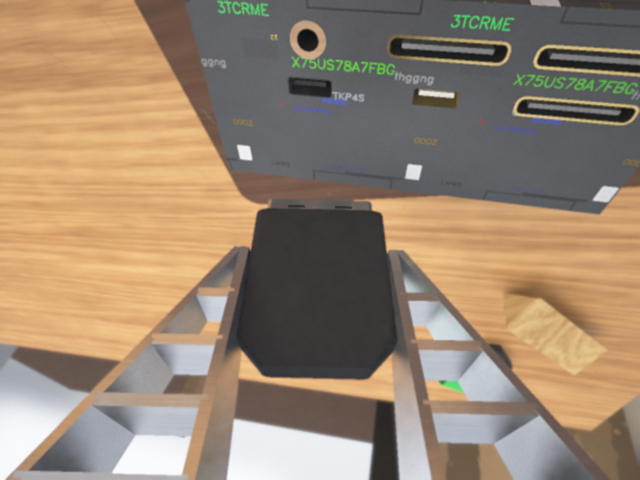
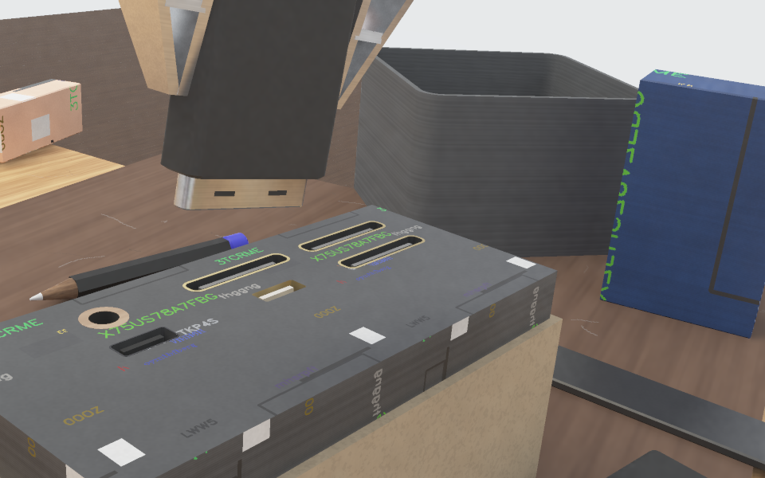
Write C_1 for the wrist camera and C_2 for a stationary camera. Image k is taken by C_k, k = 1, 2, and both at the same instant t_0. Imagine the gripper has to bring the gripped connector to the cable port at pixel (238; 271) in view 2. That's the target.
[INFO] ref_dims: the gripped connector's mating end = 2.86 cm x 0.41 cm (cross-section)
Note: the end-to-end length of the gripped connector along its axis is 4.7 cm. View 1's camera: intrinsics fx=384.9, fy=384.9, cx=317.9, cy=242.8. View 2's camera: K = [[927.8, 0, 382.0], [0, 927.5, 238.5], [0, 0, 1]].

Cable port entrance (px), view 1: (447, 50)
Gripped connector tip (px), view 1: (319, 204)
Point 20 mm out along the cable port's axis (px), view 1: (447, 91)
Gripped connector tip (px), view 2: (241, 205)
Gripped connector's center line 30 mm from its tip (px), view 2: (268, 38)
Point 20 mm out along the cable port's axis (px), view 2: (240, 190)
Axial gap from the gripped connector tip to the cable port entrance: 30.9 mm
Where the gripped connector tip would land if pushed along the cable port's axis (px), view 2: (237, 357)
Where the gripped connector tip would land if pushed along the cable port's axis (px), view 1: (338, 137)

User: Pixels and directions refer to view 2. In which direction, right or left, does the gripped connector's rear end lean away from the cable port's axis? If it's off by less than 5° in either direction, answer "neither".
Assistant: Right

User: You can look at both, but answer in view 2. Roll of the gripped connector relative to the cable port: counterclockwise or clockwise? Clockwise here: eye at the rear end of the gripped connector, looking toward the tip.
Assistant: Clockwise

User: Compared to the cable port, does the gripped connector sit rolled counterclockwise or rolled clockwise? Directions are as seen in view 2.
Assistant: Clockwise

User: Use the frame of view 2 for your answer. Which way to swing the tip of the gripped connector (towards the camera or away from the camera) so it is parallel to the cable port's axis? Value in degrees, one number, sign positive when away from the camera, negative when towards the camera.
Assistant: +8

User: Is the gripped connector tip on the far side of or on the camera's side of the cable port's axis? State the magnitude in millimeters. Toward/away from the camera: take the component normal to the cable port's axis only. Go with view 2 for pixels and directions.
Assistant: Camera's side, 40.8 mm

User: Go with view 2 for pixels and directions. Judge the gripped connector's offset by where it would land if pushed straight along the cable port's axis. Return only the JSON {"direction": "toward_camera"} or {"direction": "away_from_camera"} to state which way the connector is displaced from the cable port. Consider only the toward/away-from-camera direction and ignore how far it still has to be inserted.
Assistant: {"direction": "toward_camera"}

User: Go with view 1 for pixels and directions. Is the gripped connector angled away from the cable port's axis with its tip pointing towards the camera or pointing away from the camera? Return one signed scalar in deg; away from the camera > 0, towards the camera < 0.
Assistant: +1
